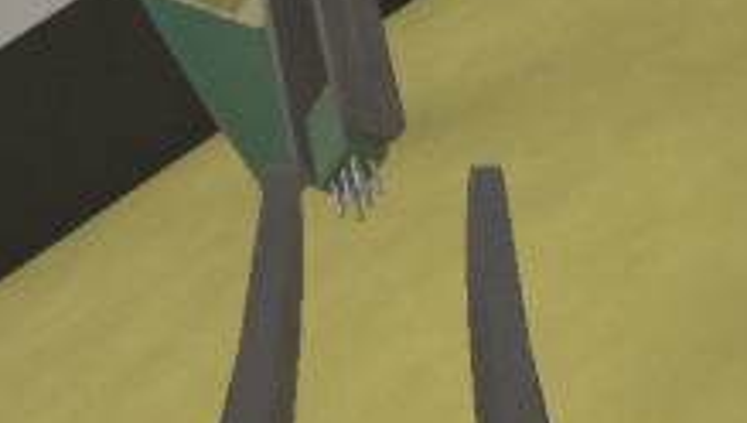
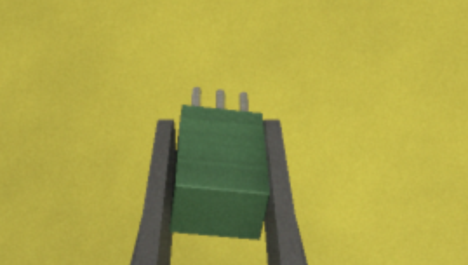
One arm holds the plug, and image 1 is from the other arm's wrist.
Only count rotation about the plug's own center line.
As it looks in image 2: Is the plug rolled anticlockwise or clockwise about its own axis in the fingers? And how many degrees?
8° clockwise
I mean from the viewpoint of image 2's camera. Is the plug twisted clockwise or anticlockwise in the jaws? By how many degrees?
8° clockwise
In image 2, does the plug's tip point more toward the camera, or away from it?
away
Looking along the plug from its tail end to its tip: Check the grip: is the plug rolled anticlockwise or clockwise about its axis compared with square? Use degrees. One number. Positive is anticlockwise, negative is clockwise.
-8
